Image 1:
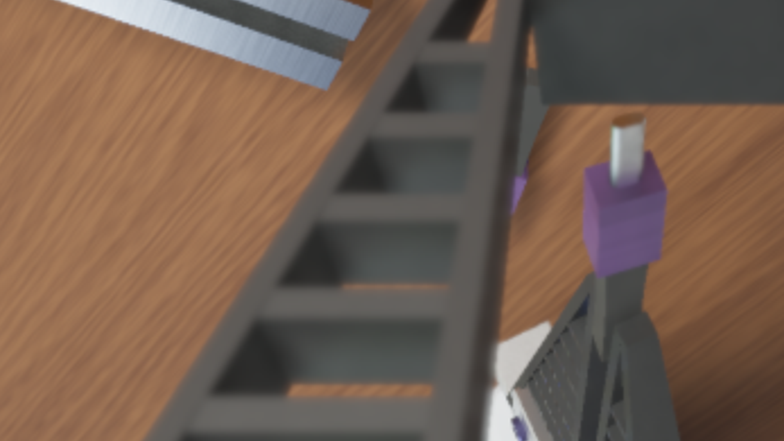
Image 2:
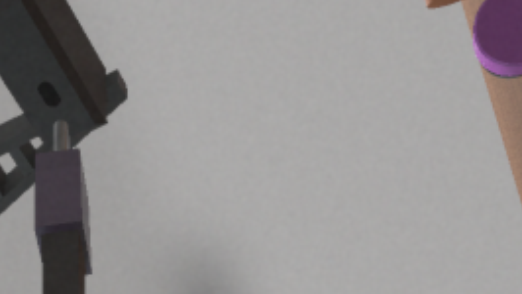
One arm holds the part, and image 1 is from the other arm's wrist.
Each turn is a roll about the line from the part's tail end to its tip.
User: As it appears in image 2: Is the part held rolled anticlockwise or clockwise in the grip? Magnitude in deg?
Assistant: 8° anticlockwise
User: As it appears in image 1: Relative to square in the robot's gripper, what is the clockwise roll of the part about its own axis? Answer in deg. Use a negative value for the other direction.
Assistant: 8
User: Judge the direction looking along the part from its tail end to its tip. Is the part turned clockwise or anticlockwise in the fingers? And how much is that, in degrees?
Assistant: 8° anticlockwise
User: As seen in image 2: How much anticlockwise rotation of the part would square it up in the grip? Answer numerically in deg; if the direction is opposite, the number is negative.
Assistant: -8
